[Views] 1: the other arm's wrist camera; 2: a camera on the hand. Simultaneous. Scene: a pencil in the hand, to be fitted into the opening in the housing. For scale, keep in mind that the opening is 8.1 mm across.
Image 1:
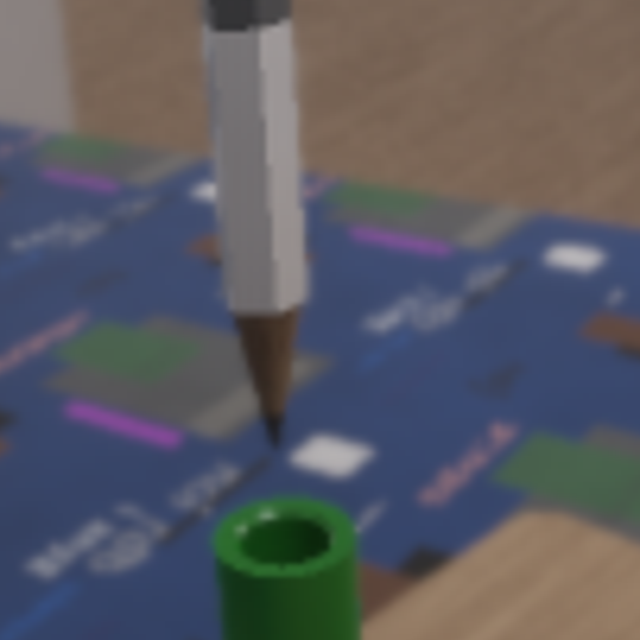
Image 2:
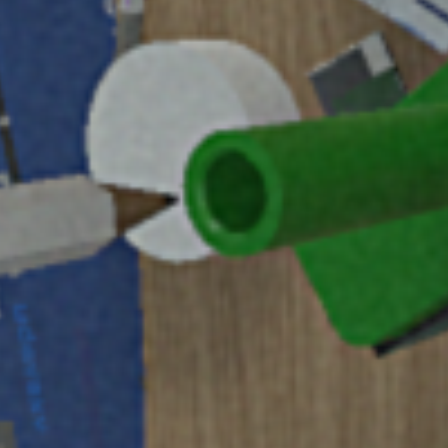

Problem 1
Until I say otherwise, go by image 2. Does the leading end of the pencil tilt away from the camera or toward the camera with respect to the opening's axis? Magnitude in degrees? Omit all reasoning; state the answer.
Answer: 0°

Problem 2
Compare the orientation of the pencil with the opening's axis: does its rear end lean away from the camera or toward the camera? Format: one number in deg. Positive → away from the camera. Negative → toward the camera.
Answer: 0

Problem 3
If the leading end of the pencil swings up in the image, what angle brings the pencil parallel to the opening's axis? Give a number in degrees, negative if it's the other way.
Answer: 0

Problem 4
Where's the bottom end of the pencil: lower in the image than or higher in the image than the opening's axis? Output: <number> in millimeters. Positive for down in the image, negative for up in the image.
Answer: -0.4
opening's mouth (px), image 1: [284, 535]
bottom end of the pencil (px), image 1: [275, 446]
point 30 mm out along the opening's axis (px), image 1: [263, 225]
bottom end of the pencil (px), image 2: [177, 199]
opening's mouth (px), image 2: [231, 193]
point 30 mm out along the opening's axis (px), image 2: [46, 227]
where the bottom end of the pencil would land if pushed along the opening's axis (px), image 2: [225, 190]
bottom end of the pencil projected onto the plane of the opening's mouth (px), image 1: [281, 531]
